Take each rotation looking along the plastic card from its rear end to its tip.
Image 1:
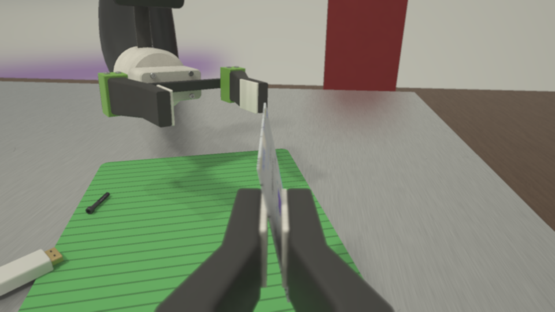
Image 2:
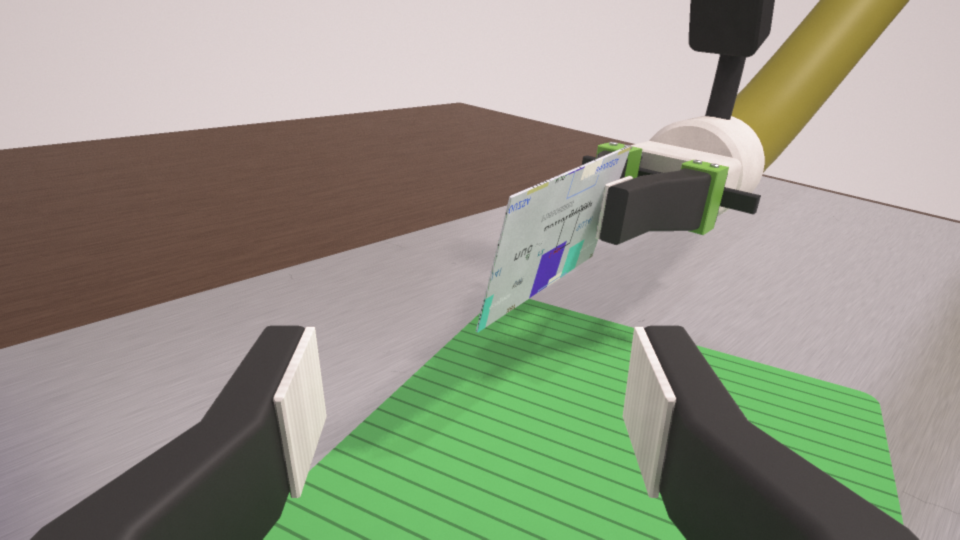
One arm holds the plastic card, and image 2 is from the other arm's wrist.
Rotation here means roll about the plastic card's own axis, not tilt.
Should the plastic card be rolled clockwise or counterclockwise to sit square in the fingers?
Clockwise
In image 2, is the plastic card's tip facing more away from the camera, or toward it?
Toward
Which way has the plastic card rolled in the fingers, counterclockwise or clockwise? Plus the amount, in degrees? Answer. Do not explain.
Counterclockwise, 11°
